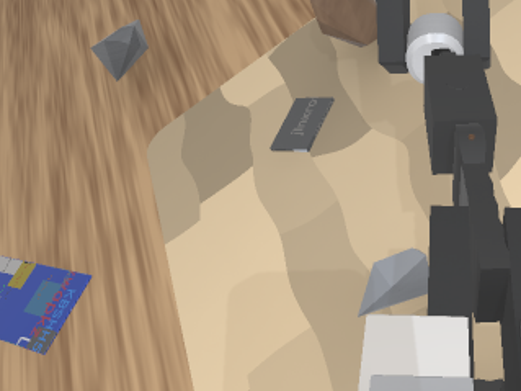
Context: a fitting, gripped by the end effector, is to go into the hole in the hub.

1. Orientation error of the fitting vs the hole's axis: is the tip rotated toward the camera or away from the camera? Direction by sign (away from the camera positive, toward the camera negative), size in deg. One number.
+1
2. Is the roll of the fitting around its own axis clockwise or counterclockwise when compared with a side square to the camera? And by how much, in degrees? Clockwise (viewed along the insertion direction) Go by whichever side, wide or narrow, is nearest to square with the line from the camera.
12° clockwise
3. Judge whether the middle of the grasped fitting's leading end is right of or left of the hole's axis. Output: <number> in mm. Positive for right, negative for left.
+1.8
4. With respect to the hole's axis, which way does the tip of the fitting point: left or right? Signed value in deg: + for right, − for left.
-5
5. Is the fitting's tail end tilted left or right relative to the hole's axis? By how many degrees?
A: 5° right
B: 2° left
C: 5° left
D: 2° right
A
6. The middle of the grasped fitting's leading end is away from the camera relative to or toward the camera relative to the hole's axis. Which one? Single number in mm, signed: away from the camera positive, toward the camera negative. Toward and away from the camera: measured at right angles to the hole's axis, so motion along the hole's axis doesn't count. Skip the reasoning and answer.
-0.2
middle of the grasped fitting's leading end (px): (447, 62)
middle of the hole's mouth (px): (441, 61)
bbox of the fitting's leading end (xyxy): [438, 50, 456, 73]
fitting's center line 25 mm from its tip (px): (455, 105)
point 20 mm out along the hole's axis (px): (441, 95)
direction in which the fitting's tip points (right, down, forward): [-0.07, -0.68, 0.73]
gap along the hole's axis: 1.1 mm
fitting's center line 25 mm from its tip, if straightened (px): (447, 106)
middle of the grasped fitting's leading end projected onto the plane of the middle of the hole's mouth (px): (447, 60)
